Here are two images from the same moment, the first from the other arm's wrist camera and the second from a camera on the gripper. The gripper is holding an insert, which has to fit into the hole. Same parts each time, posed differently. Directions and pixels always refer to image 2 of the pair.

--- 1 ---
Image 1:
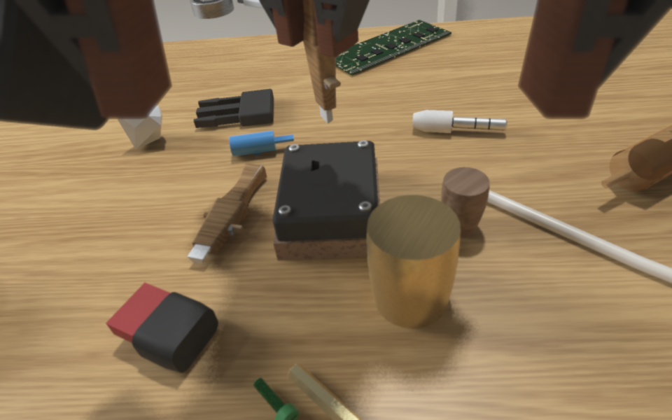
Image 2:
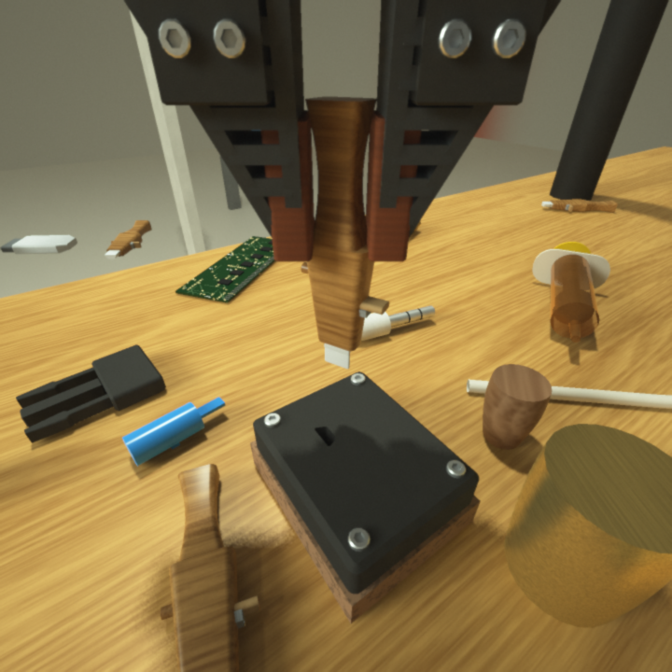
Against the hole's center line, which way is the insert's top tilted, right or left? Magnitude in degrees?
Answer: 0°
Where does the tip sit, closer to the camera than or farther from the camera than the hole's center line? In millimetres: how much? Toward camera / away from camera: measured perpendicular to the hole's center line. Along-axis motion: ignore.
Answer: Farther, 7.9 mm
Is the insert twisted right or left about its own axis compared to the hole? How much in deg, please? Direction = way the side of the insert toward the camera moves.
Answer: Right, 26°
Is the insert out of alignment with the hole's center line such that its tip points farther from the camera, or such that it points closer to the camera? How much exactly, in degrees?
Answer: 0°
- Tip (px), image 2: (339,361)
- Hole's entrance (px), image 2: (326,434)
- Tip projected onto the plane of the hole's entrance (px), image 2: (339,415)
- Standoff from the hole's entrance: 22.2 mm

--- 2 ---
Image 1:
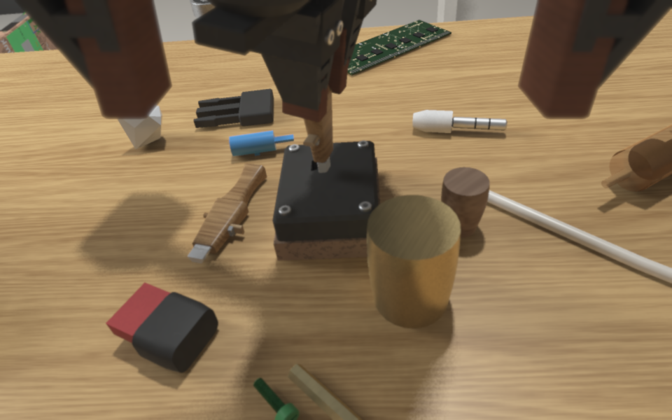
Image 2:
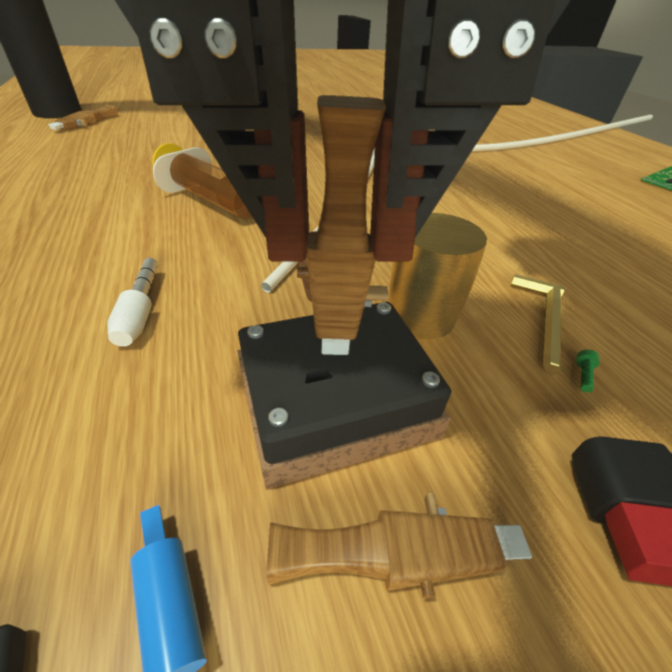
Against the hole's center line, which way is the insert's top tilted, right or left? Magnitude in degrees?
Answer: 0°
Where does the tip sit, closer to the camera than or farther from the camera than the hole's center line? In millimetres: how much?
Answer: Farther, 7.3 mm
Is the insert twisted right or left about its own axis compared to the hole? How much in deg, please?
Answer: Left, 19°
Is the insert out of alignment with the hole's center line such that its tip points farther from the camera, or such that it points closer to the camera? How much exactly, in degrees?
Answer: 0°
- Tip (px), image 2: (335,350)
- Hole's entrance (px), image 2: (317,375)
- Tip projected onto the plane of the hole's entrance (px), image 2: (334,358)
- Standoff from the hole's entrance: 3.4 mm

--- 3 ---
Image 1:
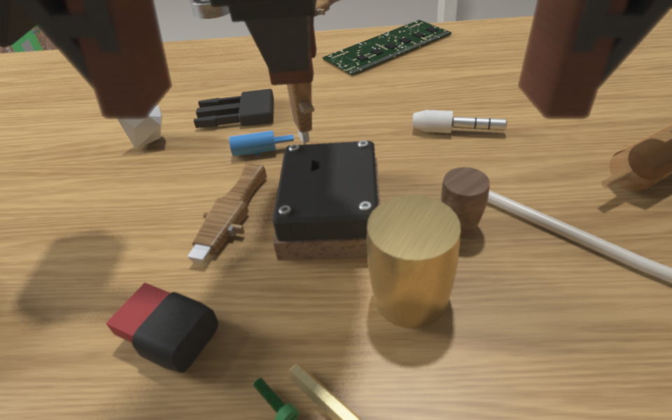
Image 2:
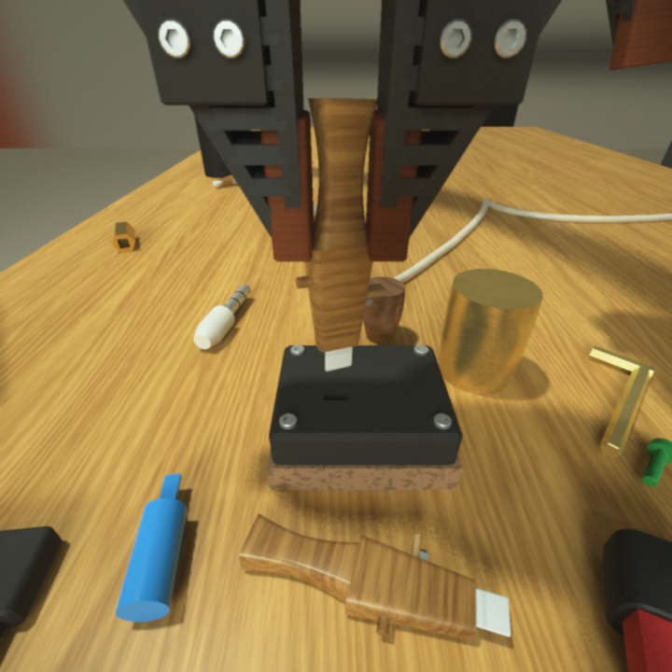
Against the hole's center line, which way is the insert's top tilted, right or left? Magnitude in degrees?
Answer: Right, 1°
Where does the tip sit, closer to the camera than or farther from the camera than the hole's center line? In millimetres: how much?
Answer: Closer, 3.1 mm
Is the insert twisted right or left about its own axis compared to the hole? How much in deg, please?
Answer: Right, 21°
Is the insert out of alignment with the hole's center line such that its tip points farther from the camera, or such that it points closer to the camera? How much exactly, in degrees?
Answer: Closer, 2°
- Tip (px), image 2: (336,365)
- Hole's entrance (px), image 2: (336,395)
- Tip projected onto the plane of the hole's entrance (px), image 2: (336,403)
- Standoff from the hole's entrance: 15.3 mm

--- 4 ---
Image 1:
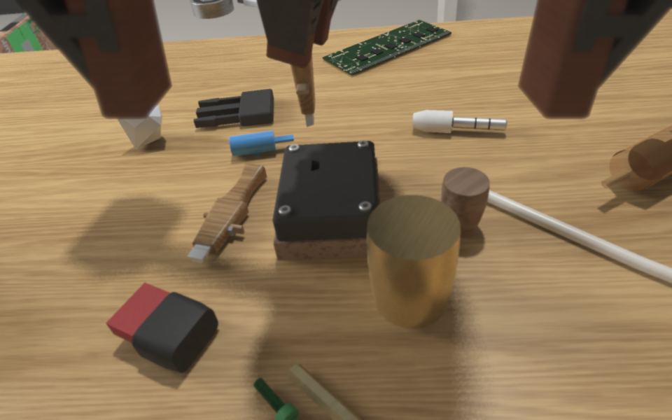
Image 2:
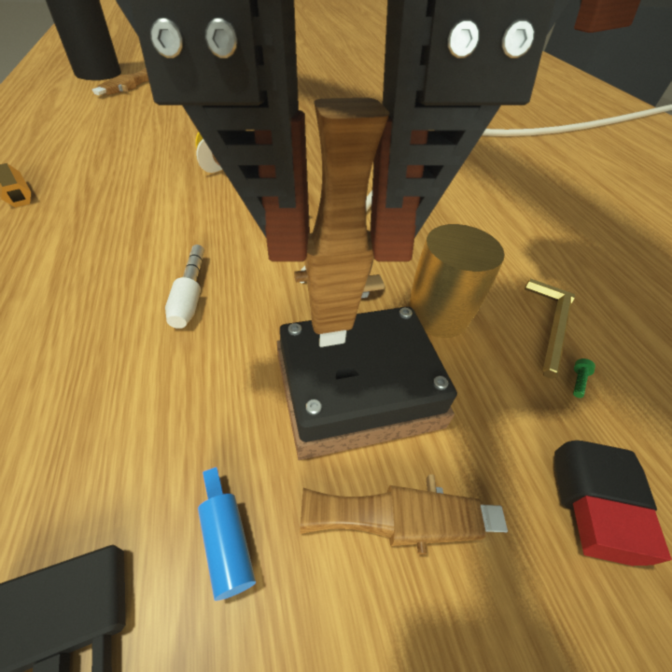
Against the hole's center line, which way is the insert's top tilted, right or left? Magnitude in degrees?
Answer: 0°
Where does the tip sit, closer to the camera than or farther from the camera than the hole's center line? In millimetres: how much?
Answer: Closer, 2.5 mm
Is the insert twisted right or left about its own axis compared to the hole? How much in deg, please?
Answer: Right, 1°
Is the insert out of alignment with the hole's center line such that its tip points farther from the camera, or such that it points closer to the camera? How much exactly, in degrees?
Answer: 0°
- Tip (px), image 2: (331,340)
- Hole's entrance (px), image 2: (346,373)
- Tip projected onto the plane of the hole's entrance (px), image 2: (328,376)
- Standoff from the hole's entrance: 19.6 mm

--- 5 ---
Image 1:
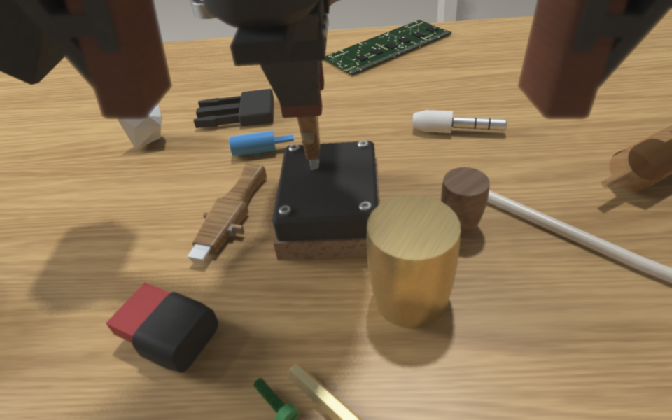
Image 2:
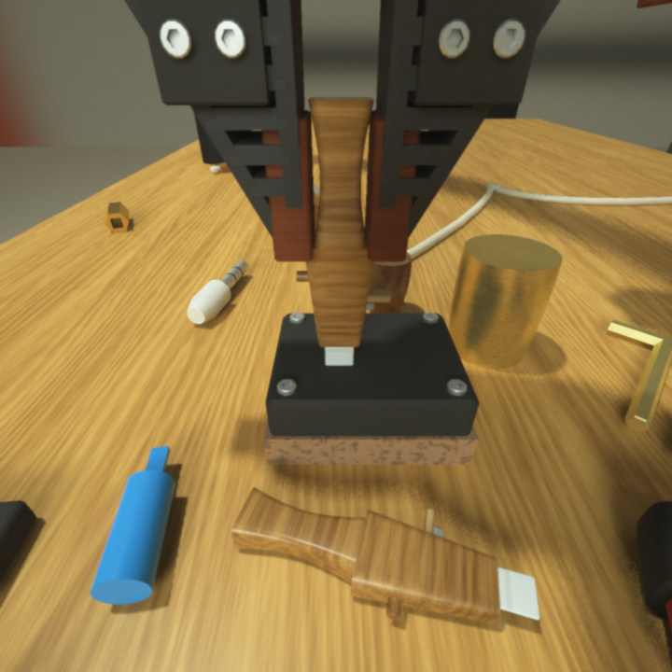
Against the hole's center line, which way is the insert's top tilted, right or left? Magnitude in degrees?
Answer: 0°
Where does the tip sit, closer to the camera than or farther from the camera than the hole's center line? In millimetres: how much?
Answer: 0.0 mm
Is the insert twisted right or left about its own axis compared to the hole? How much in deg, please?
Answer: 0°
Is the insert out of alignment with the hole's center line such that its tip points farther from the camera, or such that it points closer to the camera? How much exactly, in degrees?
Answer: 0°
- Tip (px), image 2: (339,361)
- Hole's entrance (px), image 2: (339,362)
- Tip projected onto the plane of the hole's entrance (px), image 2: (339,362)
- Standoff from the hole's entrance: 0.2 mm

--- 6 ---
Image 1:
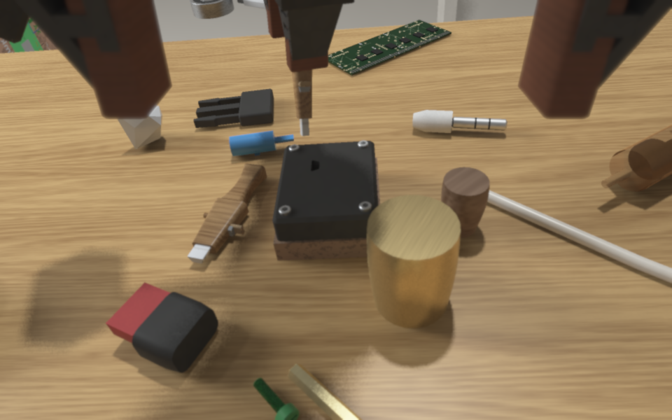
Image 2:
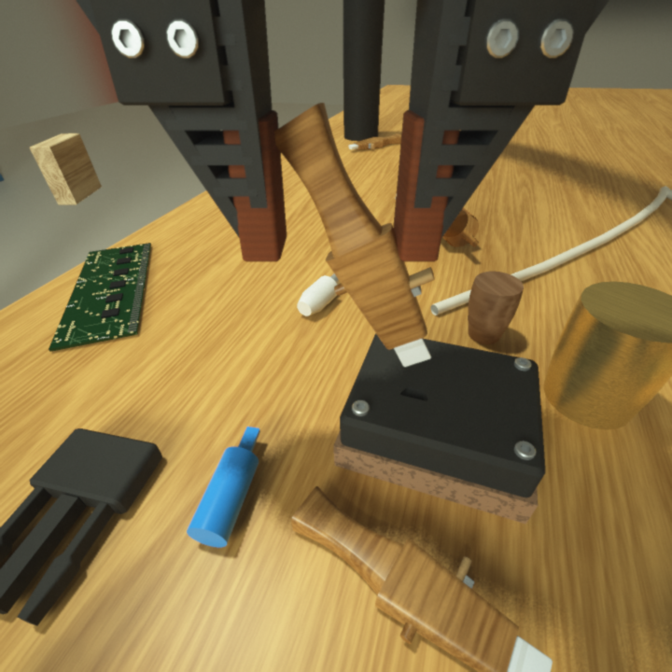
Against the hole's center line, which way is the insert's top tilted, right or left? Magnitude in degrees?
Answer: Left, 29°
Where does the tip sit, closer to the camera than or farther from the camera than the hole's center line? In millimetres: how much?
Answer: Closer, 2.6 mm
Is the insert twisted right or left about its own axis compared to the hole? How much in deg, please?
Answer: Right, 13°
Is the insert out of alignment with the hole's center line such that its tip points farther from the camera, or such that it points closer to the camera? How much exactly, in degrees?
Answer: Closer, 4°
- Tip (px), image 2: (417,359)
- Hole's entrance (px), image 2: (414,393)
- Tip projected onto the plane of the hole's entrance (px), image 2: (411,399)
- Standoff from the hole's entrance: 16.7 mm
